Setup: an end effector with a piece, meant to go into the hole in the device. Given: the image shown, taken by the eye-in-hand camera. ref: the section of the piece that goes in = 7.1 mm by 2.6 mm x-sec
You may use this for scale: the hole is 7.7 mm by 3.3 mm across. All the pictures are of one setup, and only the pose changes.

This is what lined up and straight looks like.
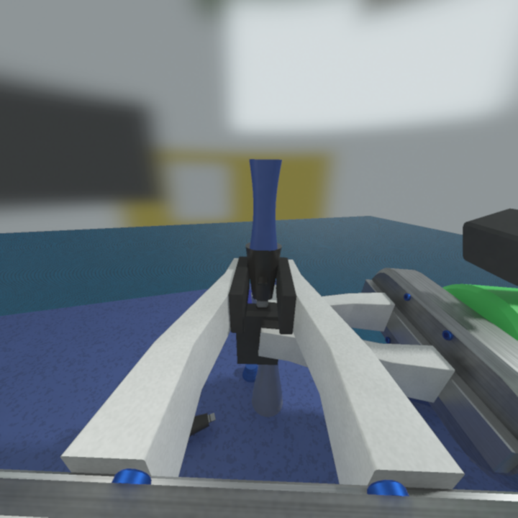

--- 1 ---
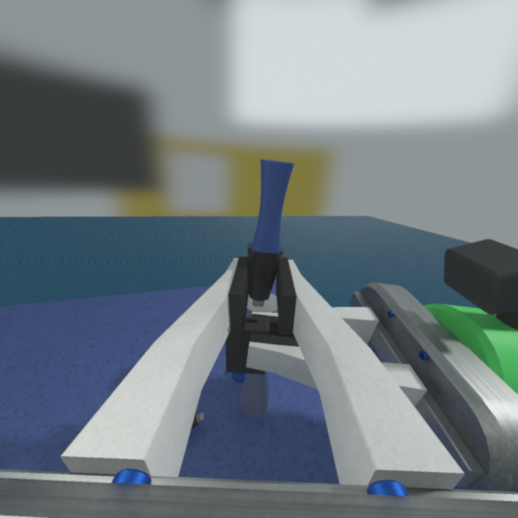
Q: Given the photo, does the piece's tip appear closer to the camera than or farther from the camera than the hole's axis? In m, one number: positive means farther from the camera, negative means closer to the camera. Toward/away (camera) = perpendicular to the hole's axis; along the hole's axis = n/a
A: 0.0005

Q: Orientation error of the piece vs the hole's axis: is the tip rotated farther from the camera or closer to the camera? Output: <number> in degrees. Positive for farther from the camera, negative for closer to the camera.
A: 1

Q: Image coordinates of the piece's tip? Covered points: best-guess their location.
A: (258, 305)

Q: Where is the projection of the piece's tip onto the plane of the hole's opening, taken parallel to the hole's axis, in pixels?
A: (256, 320)

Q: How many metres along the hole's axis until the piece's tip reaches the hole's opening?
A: 0.0122 m

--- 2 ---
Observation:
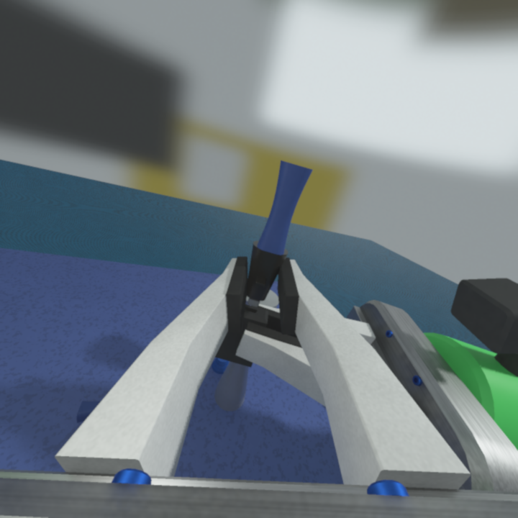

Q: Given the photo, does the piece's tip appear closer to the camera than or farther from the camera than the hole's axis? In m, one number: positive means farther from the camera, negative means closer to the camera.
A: 0.0000

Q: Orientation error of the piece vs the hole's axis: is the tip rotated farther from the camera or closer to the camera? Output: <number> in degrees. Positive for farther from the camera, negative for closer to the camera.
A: 0

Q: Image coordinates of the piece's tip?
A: (252, 304)

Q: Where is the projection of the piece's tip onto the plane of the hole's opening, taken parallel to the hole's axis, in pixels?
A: (251, 310)

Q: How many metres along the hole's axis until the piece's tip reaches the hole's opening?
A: 0.0042 m

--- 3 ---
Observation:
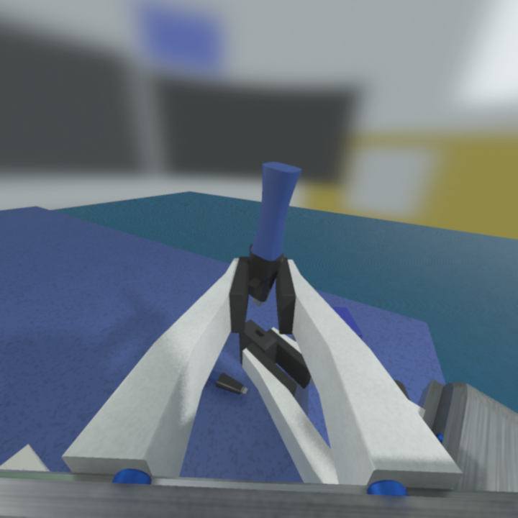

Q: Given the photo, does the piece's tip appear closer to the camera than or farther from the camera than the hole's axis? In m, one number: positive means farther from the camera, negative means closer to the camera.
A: -0.0010

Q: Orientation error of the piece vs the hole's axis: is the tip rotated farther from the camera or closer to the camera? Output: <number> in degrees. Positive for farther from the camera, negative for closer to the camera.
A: 7

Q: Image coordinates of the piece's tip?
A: (257, 303)

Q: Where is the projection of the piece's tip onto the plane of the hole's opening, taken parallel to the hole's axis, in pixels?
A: (256, 334)

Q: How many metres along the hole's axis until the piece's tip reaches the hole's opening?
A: 0.0269 m
